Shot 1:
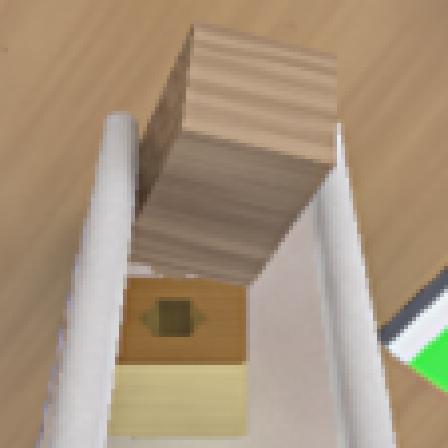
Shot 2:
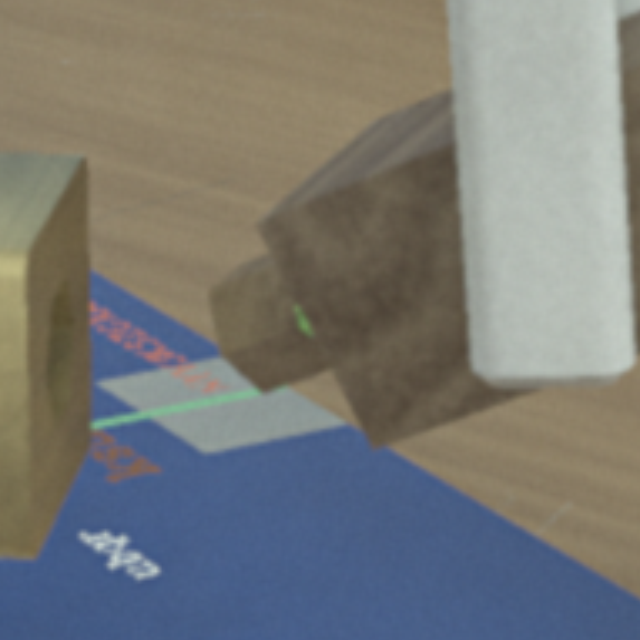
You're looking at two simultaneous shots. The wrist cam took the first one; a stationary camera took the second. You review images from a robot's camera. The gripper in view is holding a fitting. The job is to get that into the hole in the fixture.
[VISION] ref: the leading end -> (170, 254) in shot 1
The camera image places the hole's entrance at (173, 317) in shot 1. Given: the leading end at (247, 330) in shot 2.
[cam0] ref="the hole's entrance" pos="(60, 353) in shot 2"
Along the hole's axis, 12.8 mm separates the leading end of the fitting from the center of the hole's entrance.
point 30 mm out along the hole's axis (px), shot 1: (170, 144)
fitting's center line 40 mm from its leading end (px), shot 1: (253, 108)
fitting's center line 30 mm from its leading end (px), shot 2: (619, 186)
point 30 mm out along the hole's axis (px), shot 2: (504, 372)
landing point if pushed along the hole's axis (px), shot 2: (60, 322)
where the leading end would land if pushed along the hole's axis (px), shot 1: (171, 326)
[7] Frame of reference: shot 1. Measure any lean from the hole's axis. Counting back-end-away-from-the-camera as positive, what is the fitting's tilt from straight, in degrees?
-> -29.9 degrees
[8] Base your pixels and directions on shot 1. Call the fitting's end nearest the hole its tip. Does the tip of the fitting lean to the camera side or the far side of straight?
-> It leans to the far side, by 29.9°.
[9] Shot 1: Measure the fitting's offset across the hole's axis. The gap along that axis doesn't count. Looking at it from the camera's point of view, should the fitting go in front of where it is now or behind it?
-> behind
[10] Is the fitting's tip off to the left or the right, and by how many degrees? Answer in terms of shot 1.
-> The left, 15.5°
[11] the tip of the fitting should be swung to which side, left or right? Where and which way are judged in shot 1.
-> right
